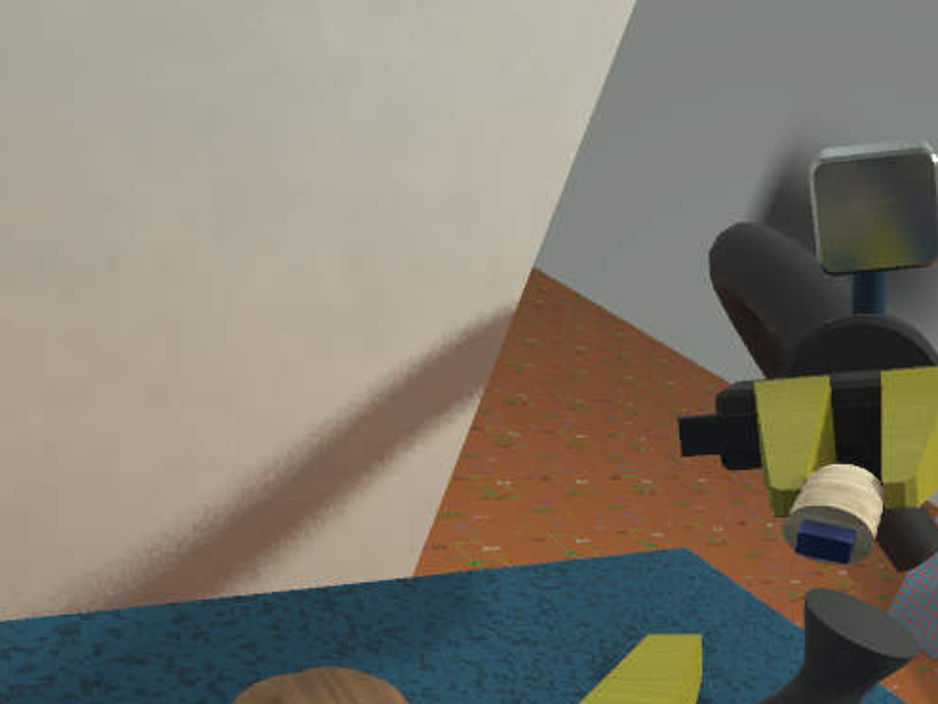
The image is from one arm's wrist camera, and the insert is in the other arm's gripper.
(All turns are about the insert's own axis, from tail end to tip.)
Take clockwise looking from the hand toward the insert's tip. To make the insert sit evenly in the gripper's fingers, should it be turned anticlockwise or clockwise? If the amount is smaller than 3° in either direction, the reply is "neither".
Clockwise
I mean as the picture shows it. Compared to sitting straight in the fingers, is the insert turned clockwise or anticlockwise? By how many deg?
Clockwise, 15°
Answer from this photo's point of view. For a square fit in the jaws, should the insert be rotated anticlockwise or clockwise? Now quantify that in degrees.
Anticlockwise, 15°
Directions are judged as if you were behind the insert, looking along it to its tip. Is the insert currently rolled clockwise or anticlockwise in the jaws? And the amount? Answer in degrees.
Anticlockwise, 15°
